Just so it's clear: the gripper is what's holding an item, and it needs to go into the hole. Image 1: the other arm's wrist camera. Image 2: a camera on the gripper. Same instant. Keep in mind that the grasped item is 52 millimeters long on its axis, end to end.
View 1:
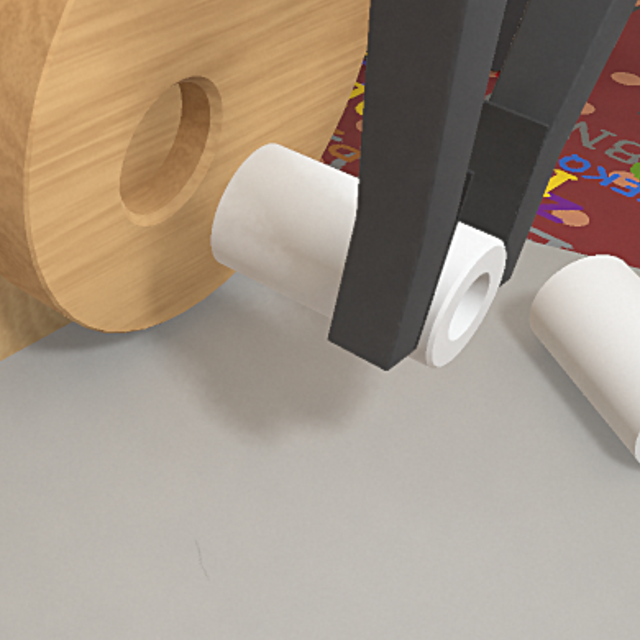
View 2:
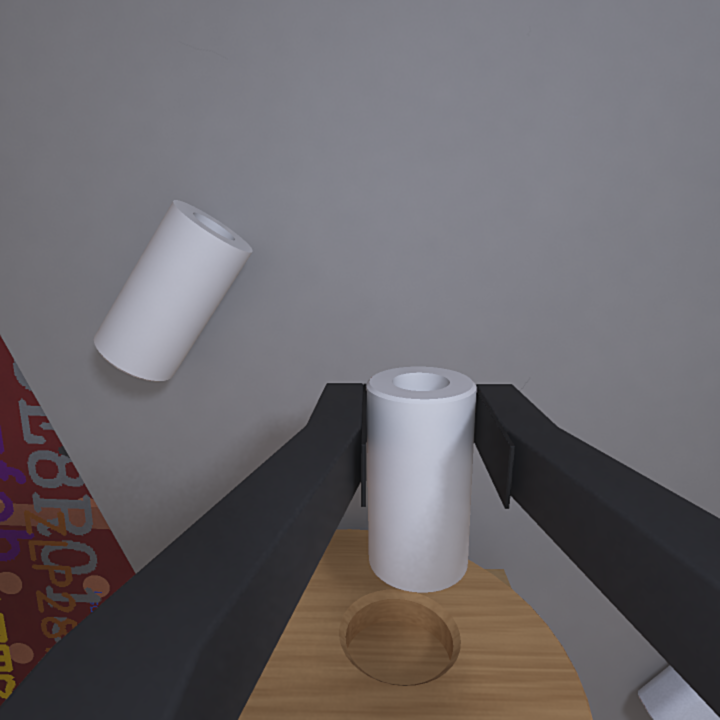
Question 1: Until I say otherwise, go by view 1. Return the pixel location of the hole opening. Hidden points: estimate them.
(172, 153)
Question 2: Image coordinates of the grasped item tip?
(250, 205)
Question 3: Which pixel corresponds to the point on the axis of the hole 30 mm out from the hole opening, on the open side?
(279, 206)
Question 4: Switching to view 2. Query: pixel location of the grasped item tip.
(417, 557)
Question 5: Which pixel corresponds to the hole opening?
(399, 632)
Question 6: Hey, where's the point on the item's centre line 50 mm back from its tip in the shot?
(420, 388)
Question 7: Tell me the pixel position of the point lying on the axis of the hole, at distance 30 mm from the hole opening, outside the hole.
(404, 543)
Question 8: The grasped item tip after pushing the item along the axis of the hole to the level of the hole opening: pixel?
(413, 631)
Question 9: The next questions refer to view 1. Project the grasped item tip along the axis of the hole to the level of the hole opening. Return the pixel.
(160, 160)
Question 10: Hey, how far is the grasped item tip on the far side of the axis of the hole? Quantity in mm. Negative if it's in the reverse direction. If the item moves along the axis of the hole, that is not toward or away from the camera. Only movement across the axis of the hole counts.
-3.2
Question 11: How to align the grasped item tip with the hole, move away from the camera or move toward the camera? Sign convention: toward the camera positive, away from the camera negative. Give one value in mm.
-3.2
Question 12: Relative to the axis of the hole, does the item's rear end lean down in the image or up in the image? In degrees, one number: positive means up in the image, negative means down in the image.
2
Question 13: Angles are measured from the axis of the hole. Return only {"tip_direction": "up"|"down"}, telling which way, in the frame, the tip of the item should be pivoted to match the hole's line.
{"tip_direction": "up"}
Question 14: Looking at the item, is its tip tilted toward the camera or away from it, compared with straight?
toward
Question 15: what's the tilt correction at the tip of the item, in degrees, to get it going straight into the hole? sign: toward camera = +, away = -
-2°
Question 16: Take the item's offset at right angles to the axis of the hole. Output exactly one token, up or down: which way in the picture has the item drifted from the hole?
down
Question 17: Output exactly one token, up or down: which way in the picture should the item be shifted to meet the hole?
up
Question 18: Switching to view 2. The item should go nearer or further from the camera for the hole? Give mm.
Nearer, 0.9 mm.
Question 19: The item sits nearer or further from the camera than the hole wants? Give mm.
Further, 0.9 mm.
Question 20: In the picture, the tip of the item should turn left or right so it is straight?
left
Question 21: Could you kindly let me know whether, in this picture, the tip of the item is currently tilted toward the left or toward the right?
The tip is tilted toward the right.
